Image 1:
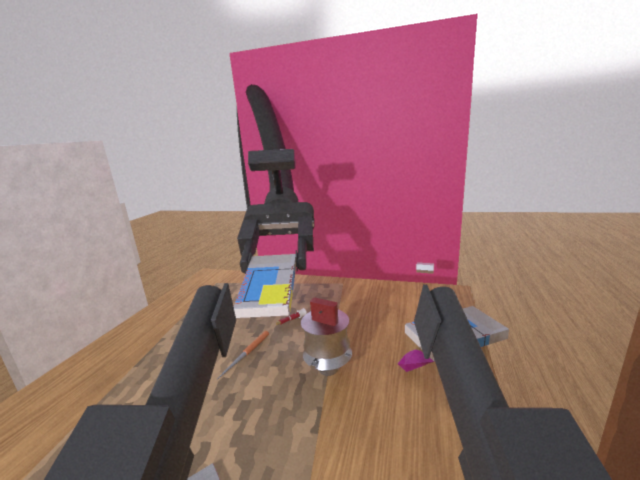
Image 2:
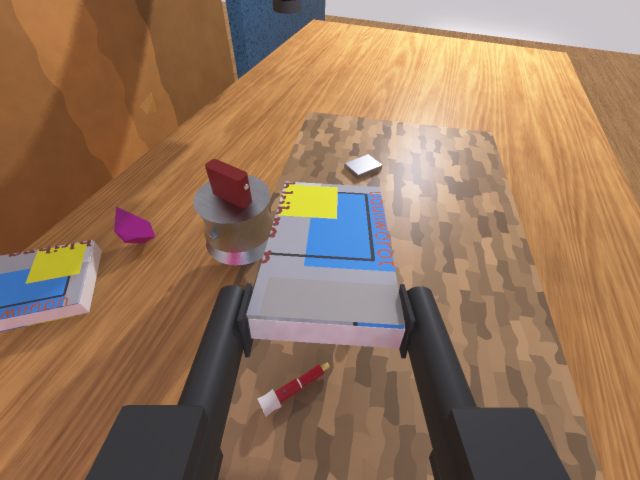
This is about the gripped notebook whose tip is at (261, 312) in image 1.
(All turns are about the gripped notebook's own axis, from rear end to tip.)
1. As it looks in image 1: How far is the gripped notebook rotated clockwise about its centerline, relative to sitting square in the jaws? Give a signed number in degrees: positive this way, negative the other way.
-1.8
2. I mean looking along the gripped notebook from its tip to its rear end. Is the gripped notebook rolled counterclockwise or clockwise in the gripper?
counterclockwise
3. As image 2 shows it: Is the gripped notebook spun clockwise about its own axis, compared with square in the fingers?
yes
